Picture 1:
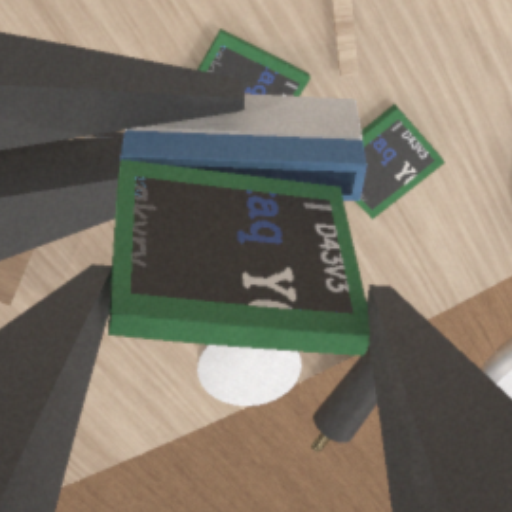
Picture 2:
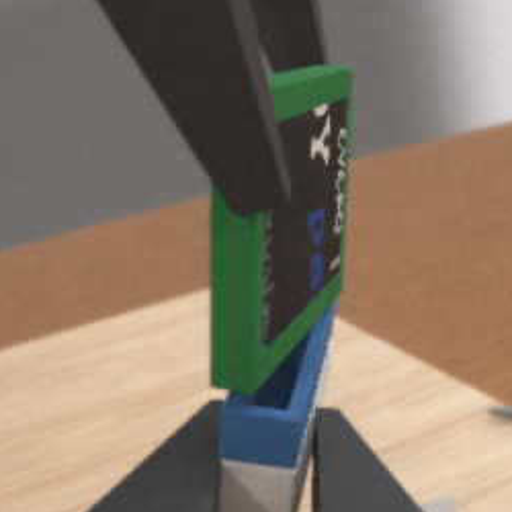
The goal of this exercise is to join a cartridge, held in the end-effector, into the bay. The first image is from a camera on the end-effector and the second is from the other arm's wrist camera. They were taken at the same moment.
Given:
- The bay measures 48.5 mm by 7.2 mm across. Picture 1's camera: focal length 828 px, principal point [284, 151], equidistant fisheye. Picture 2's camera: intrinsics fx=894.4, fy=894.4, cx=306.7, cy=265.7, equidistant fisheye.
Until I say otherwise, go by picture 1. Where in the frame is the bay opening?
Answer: [243, 180]
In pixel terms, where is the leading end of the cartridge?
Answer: [230, 184]
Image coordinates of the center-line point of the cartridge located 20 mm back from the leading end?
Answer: [235, 251]
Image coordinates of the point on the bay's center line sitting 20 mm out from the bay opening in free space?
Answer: [243, 249]
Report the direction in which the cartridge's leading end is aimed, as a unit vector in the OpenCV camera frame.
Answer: [-0.10, -0.63, 0.77]
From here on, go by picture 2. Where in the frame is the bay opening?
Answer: [288, 336]
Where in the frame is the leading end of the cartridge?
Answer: [285, 334]
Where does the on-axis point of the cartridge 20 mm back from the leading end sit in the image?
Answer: [289, 213]
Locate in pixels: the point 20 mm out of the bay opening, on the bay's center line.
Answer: [296, 221]
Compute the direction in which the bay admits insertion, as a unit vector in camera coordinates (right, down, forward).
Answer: [-0.08, 0.93, 0.36]
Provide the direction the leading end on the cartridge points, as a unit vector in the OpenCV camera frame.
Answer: [-0.04, 0.96, 0.29]
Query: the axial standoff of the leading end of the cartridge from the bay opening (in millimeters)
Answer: 1.6 mm
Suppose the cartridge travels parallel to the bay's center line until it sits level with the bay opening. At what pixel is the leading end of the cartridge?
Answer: [284, 343]
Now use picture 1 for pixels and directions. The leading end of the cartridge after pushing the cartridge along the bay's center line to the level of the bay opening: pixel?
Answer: [230, 179]
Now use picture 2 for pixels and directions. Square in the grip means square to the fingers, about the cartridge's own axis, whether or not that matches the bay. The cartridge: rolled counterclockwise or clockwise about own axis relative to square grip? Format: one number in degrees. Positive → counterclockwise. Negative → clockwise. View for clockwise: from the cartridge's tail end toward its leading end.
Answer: -9
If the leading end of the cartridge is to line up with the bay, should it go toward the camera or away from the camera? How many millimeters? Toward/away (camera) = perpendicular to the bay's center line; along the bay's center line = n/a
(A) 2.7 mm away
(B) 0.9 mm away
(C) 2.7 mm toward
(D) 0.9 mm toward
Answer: A
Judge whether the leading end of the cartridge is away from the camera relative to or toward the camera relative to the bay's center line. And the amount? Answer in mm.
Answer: Toward, 2.7 mm
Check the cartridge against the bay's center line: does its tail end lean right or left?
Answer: Left
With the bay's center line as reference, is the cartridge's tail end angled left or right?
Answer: Left
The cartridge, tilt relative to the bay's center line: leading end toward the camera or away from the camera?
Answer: Toward
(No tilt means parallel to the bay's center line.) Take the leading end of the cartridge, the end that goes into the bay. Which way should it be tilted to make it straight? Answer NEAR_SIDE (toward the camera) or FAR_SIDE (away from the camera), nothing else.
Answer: FAR_SIDE
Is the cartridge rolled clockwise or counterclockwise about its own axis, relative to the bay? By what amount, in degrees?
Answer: Clockwise, 10°
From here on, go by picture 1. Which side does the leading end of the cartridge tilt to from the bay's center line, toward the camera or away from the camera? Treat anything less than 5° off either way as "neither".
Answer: neither
